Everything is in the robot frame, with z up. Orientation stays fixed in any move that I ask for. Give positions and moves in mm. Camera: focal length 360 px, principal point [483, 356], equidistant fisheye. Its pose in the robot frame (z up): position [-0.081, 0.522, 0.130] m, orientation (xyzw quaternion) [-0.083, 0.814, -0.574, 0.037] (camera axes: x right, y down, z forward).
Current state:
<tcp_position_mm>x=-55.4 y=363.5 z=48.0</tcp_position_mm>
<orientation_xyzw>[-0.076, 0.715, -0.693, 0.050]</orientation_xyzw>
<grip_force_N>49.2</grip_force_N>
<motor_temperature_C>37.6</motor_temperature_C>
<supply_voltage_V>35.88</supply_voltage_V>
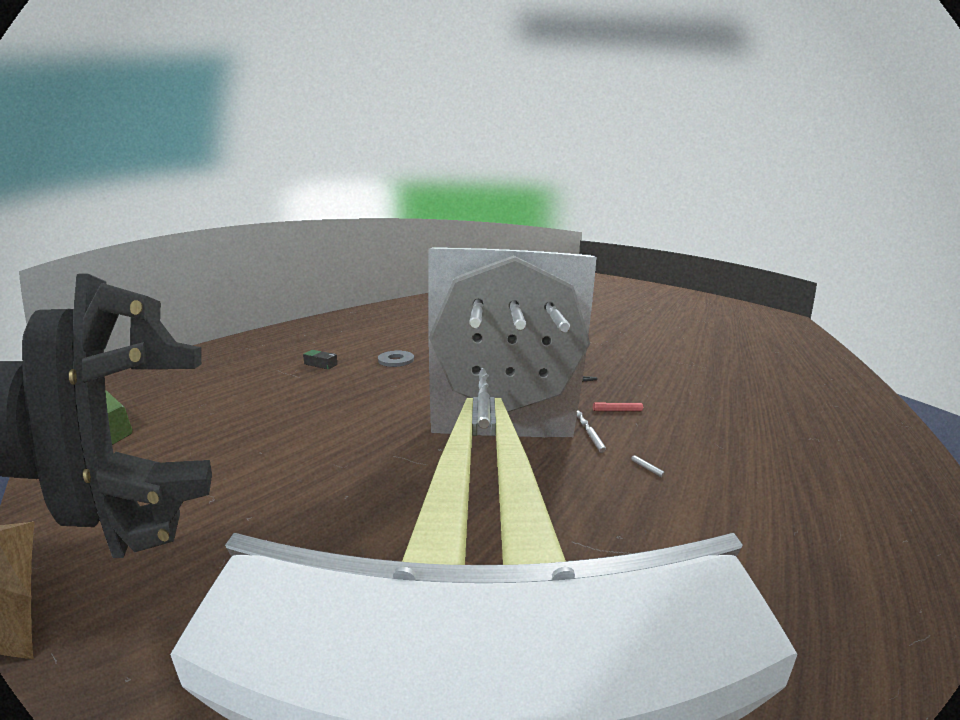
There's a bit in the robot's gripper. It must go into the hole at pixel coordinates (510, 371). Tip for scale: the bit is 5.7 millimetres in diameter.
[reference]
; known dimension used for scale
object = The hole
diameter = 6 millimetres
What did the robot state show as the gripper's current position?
x=-55.4 y=363.5 z=48.0
